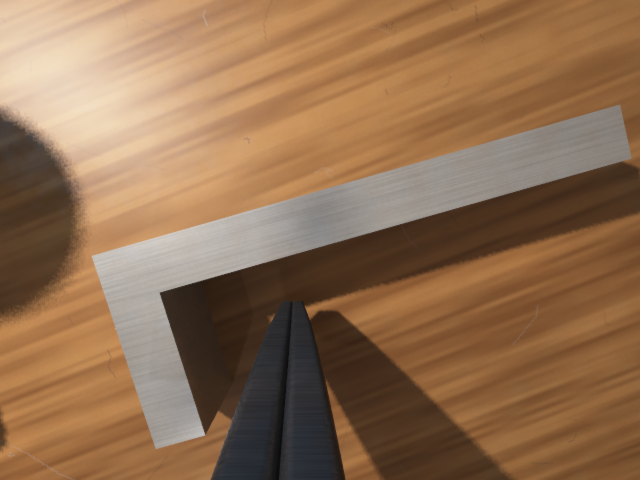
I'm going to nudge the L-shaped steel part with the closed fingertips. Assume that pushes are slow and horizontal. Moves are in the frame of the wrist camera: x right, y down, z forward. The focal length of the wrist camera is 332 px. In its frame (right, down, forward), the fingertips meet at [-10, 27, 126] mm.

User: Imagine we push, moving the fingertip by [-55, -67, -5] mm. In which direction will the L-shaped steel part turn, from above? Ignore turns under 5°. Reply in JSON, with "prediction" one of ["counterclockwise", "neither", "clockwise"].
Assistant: {"prediction": "clockwise"}

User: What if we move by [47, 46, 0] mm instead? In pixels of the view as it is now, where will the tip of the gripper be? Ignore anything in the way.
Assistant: [418, 433]
